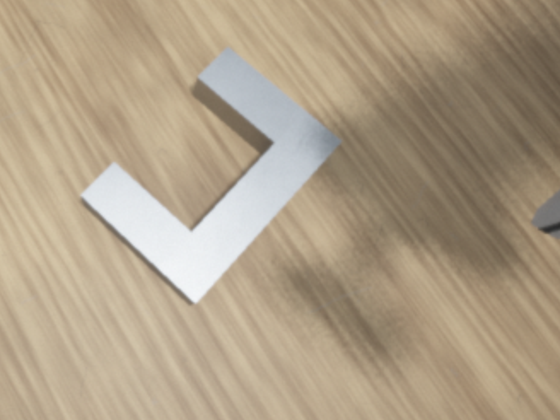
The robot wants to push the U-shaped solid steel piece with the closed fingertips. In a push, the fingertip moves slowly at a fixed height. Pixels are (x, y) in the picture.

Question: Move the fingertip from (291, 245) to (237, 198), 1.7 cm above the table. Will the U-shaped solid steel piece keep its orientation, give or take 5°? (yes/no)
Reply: yes
